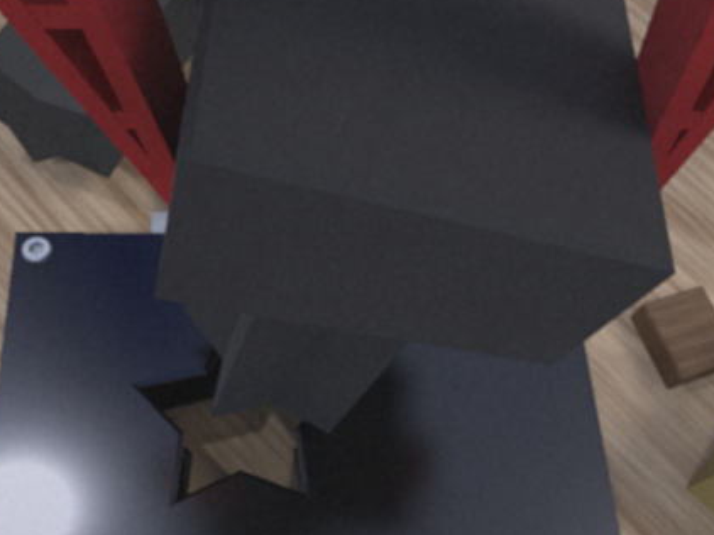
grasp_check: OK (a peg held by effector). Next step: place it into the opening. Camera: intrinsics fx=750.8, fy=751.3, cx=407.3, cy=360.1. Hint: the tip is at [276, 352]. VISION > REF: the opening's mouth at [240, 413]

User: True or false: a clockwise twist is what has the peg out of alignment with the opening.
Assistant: True

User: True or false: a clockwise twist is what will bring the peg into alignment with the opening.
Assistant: False

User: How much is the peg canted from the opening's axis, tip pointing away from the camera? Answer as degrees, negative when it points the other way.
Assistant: -1

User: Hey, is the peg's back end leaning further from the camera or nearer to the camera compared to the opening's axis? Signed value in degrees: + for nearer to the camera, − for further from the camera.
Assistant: -1

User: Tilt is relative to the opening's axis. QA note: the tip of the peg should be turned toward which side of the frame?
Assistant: Right

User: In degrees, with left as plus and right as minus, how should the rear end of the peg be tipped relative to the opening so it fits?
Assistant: +13°

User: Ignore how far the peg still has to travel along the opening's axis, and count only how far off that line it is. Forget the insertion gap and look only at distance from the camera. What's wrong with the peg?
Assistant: Too far from the camera.

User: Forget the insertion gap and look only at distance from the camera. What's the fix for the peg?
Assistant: Move it toward the camera.
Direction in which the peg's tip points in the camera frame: [-0.37, 0.40, 0.84]
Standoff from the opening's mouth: 7 mm
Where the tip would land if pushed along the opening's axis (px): [276, 363]
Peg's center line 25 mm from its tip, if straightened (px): [276, 302]
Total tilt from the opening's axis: 13 degrees
